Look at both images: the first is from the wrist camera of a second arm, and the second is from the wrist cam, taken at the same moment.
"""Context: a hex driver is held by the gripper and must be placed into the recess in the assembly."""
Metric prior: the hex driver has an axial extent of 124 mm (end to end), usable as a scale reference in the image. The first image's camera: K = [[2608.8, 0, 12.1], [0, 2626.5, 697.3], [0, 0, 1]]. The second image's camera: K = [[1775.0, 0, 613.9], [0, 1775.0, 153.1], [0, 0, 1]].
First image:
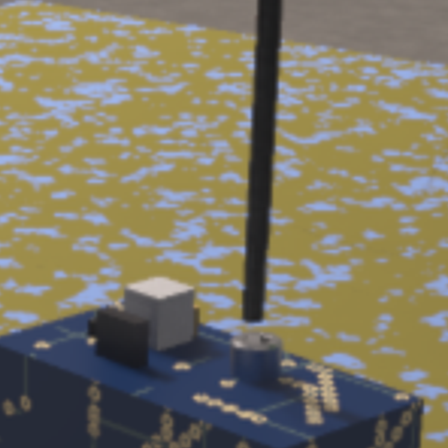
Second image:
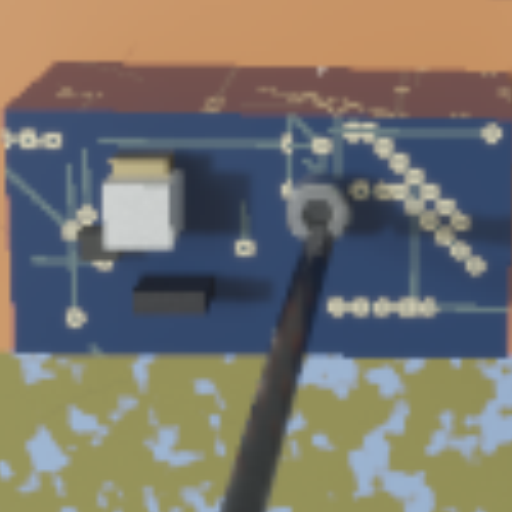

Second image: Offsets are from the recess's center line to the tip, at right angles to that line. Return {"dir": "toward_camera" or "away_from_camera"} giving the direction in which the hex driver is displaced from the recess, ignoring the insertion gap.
{"dir": "away_from_camera"}
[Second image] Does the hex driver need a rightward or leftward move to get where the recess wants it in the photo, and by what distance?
Leftward, 0.8 mm
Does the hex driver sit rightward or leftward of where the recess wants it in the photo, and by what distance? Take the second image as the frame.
Rightward, 0.8 mm
